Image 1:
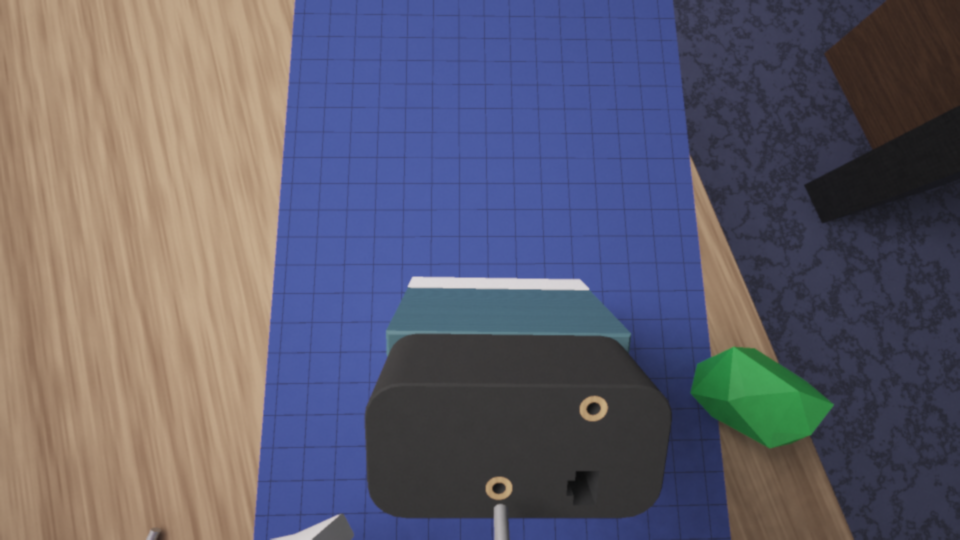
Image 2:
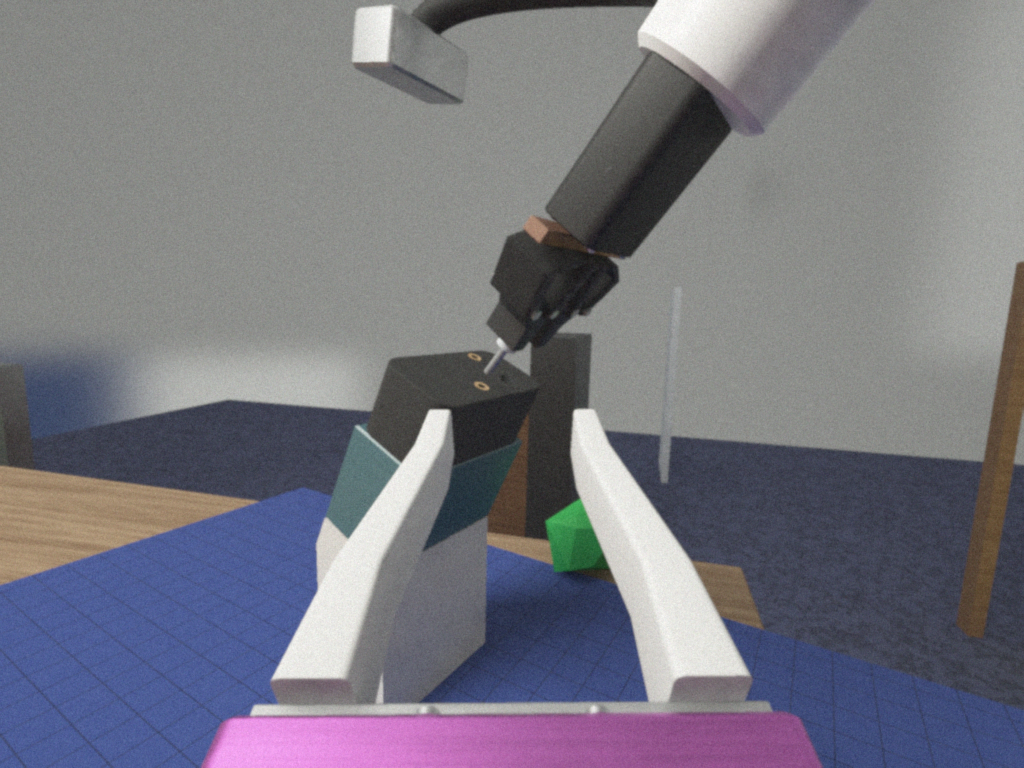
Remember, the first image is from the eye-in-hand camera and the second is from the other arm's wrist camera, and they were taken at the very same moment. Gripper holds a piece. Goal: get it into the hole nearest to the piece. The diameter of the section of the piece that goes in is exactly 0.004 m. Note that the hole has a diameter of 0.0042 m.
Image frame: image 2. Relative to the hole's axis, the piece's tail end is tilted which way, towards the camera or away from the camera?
towards

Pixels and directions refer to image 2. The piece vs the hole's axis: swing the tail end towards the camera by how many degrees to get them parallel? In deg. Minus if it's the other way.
-8

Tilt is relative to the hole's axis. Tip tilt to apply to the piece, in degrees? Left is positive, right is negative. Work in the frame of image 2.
-12°

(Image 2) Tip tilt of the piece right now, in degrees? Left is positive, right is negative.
+12°
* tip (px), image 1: (500, 507)
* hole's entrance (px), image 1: (499, 488)
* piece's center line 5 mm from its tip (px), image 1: (501, 524)
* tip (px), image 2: (487, 373)
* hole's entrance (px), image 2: (481, 386)
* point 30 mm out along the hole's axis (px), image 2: (503, 332)
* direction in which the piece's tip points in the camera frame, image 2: [-0.55, 0.70, 0.46]
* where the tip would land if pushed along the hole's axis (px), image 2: (481, 386)
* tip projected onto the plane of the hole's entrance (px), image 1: (499, 488)
